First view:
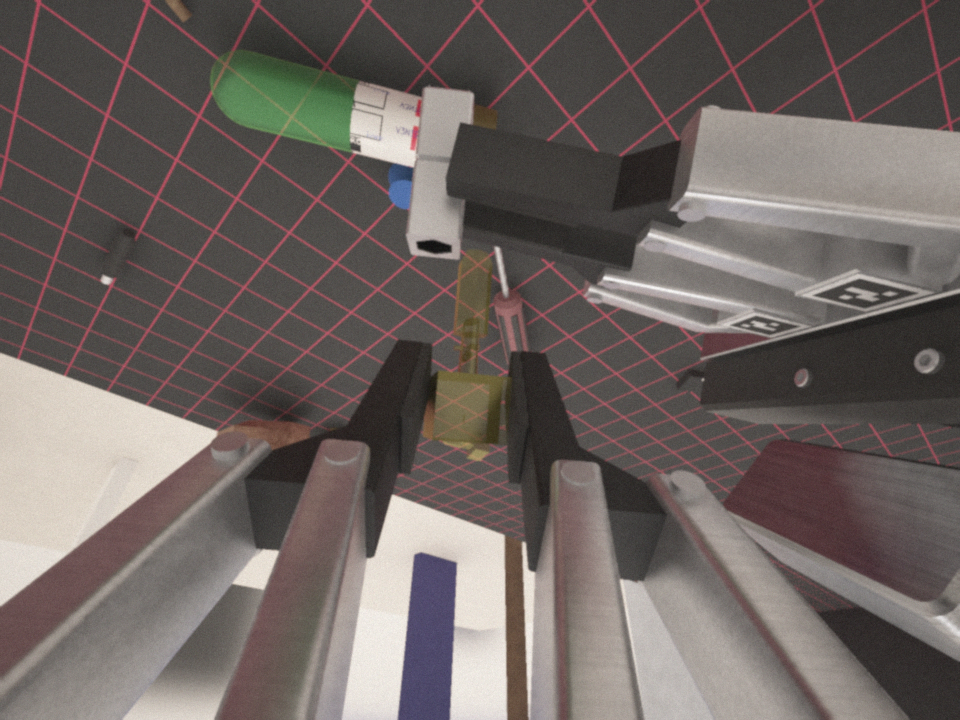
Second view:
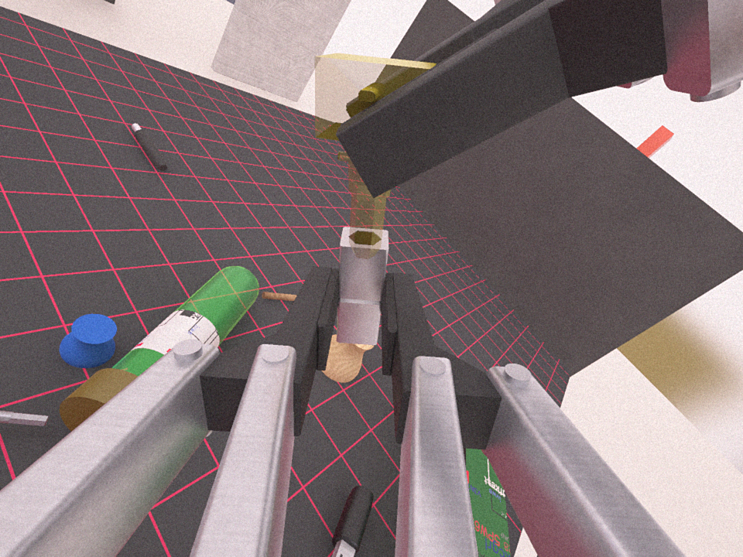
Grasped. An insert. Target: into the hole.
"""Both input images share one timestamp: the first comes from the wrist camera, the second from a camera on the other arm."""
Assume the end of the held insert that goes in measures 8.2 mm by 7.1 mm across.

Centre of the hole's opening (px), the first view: [434, 247]
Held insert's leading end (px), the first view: [476, 253]
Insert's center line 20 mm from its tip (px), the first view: [469, 338]
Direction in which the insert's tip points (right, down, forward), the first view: [0.07, -0.99, 0.14]
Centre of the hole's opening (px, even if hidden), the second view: [365, 237]
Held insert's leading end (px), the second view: [364, 253]
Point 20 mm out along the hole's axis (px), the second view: [370, 166]
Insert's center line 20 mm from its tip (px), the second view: [370, 177]
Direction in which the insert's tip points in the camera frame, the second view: [-0.08, 0.82, 0.57]
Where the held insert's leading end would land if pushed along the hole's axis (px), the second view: [364, 255]
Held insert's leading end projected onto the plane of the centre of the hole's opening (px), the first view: [476, 251]

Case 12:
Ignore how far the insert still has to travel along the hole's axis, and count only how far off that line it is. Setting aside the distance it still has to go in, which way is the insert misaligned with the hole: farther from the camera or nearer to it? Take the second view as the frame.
Nearer

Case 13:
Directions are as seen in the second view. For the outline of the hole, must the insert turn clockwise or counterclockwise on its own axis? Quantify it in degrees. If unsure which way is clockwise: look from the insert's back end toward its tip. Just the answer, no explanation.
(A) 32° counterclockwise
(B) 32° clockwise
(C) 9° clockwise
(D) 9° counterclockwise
D

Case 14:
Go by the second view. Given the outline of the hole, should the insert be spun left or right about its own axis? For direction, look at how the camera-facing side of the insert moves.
Right

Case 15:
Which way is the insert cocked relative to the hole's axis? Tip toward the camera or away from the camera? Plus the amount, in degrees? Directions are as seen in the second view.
Away, 1°

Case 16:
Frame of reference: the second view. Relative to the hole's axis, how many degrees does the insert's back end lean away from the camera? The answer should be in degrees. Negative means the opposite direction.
-1

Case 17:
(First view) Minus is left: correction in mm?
-9.8 mm

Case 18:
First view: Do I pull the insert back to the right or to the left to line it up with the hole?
left
